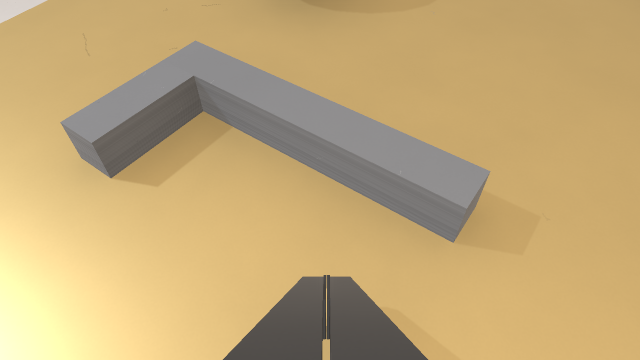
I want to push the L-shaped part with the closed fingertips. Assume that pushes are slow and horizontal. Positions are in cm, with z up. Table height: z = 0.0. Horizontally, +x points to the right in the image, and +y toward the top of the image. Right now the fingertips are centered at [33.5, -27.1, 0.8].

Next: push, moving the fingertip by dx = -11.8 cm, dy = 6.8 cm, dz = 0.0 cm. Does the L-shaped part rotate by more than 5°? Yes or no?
No

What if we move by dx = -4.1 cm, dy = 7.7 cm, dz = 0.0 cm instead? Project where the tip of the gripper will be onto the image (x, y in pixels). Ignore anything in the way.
[223, 117]

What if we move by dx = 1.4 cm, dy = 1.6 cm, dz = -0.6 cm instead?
[370, 254]
